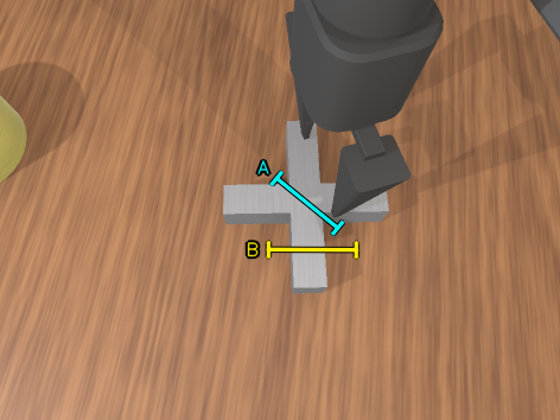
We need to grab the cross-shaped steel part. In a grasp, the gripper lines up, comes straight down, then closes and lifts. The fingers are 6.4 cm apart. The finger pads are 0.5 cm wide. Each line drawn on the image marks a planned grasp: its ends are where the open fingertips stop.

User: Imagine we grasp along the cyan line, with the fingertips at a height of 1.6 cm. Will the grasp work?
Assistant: Yes.
